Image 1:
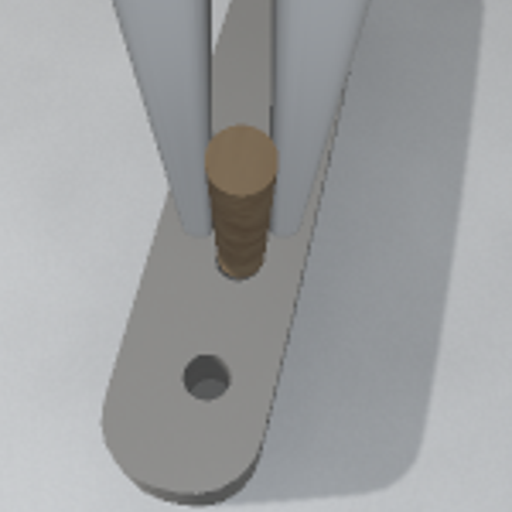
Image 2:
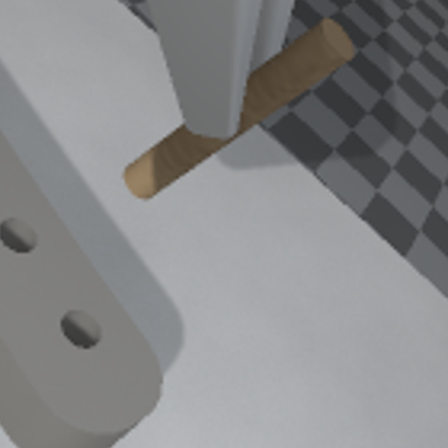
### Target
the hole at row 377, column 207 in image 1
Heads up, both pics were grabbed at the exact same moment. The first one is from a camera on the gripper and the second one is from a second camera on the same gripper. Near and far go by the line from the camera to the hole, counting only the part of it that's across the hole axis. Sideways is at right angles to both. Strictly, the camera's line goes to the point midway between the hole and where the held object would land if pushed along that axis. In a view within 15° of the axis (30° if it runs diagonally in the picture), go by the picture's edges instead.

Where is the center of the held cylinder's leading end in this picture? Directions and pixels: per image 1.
(241, 254)
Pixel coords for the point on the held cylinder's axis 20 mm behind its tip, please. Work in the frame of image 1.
(241, 210)
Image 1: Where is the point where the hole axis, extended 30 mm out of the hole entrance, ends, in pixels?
(196, 297)
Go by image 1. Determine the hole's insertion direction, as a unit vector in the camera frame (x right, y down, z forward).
[0.00, 0.38, 0.92]
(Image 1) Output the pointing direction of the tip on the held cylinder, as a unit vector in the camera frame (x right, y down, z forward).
[0.00, 0.17, 0.99]
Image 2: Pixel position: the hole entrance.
(81, 328)
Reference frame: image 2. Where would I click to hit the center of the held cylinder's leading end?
(139, 181)
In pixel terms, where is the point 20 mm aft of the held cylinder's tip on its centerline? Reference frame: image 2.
(244, 105)
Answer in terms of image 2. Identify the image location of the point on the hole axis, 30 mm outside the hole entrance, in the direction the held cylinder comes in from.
(181, 209)
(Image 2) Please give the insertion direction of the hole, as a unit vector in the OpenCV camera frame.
[-0.53, 0.63, 0.57]
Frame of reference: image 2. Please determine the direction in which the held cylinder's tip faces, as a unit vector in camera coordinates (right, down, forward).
[-0.68, 0.46, 0.57]
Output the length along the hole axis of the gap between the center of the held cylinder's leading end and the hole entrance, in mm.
25
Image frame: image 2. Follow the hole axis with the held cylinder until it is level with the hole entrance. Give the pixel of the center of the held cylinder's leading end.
(65, 280)
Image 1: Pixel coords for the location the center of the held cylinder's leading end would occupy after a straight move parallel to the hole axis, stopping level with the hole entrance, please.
(241, 327)
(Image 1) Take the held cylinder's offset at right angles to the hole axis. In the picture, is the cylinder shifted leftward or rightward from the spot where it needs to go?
It's shifted rightward.
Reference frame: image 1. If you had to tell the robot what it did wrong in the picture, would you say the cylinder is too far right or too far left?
I'd say it's too far right.
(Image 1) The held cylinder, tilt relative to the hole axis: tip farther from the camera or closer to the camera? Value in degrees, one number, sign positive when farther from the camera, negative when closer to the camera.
13
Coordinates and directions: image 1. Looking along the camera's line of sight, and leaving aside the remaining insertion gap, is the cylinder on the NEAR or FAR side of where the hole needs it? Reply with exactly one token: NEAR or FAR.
FAR
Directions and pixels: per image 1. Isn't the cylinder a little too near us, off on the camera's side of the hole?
No
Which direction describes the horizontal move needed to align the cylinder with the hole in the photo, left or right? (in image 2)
Right
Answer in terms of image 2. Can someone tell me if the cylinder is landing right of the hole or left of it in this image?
It's landing left of it.
